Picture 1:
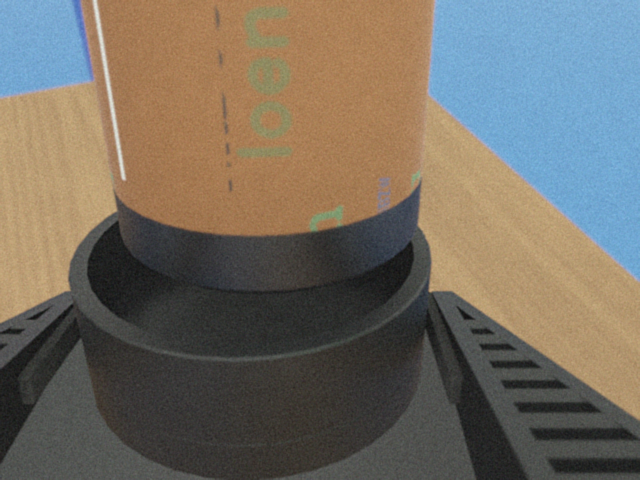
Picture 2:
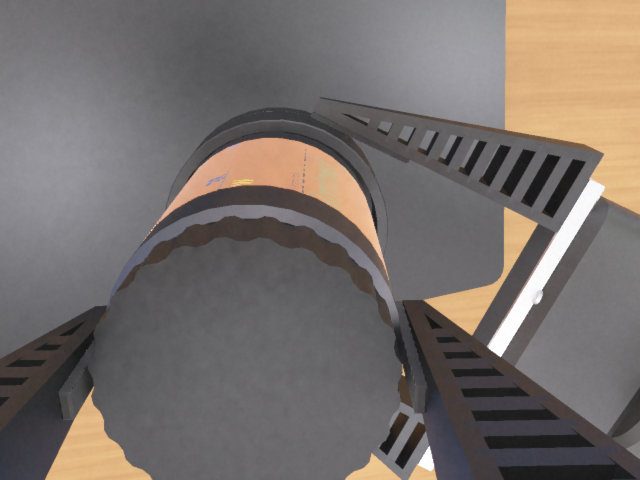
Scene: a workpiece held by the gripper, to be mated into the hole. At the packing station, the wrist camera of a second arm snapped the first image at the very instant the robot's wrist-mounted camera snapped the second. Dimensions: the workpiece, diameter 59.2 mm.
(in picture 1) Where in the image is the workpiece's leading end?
[271, 219]
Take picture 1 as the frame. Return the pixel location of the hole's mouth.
[253, 244]
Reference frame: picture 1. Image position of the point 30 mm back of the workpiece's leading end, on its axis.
[265, 73]
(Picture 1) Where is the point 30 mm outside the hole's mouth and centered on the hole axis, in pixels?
[245, 102]
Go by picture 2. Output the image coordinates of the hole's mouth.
[276, 232]
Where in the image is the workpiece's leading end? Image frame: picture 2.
[275, 224]
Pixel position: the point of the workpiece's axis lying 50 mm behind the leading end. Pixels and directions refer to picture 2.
[264, 287]
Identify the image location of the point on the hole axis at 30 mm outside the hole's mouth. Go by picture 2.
[272, 266]
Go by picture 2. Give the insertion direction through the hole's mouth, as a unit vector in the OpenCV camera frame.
[-0.02, -0.33, 0.94]
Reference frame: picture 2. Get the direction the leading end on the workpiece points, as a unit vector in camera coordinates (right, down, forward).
[-0.01, -0.33, 0.94]
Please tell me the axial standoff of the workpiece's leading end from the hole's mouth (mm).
4.9 mm
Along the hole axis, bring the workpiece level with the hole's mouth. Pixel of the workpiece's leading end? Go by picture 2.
[276, 219]
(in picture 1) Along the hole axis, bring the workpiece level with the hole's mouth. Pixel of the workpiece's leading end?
[272, 240]
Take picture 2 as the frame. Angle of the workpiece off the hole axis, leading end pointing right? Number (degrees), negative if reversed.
1
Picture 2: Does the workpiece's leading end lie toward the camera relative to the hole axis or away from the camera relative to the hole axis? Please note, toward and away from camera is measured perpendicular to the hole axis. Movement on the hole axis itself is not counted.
toward
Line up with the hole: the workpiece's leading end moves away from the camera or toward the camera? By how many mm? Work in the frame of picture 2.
away, 4.1 mm
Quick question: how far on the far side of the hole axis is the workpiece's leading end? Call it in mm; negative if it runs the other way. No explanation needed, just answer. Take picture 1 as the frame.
1.3
